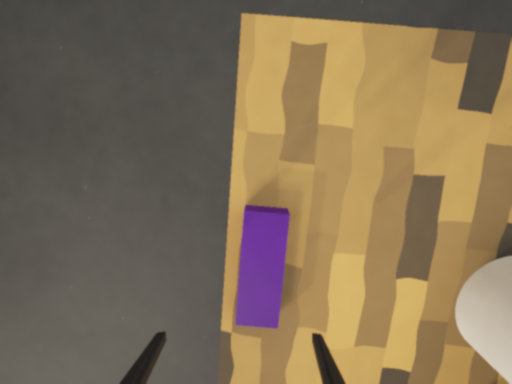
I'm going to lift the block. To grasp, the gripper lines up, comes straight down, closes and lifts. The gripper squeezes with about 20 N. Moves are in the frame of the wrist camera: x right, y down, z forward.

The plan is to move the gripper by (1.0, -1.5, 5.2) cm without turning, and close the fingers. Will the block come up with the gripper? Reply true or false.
true

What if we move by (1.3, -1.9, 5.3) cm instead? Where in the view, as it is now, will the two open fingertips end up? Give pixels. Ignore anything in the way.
(213, 263) and (317, 264)

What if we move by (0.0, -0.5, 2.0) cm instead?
(178, 306) and (304, 307)
